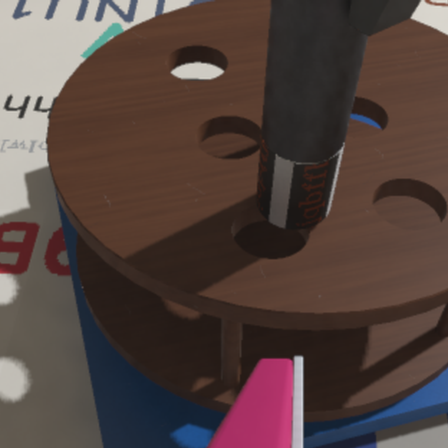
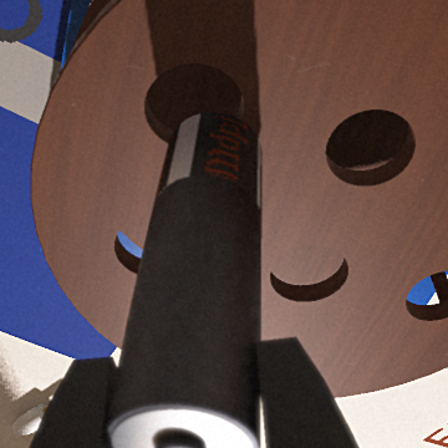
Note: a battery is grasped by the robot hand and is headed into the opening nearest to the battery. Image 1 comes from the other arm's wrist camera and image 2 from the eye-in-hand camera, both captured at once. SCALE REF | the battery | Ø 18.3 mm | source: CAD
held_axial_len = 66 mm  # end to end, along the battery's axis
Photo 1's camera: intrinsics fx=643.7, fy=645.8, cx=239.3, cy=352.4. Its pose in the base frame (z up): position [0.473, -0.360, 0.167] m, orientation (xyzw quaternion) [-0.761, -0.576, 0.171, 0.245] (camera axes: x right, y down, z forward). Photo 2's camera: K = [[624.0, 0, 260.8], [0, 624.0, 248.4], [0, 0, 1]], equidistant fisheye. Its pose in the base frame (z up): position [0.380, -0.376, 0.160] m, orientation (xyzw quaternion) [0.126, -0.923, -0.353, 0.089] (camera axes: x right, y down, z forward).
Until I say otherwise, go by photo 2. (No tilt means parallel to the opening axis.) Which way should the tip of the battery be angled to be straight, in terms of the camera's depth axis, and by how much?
Toward the camera, 2°
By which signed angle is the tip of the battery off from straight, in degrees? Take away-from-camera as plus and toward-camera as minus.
+2°
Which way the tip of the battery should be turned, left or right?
It should be turned to the left.
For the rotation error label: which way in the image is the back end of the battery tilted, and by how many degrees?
Left, 5°
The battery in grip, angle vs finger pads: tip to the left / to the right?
right
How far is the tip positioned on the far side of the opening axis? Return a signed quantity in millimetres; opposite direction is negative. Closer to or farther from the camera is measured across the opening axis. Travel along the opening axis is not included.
9
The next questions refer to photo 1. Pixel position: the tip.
(293, 201)
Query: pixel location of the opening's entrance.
(270, 230)
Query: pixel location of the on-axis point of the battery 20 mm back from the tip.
(302, 137)
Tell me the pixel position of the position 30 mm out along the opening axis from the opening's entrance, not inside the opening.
(280, 122)
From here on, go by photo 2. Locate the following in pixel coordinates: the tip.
(214, 153)
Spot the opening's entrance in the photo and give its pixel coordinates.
(193, 108)
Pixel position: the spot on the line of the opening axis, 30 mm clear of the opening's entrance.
(191, 208)
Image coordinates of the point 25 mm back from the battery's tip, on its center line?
(204, 234)
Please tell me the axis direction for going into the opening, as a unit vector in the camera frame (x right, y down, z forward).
[-0.08, -0.67, 0.73]
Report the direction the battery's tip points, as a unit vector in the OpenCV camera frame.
[0.00, -0.64, 0.76]
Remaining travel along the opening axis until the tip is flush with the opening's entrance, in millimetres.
2 mm
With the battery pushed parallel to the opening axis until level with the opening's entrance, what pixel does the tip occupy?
(214, 147)
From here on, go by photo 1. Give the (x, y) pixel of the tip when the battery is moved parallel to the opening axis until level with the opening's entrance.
(292, 207)
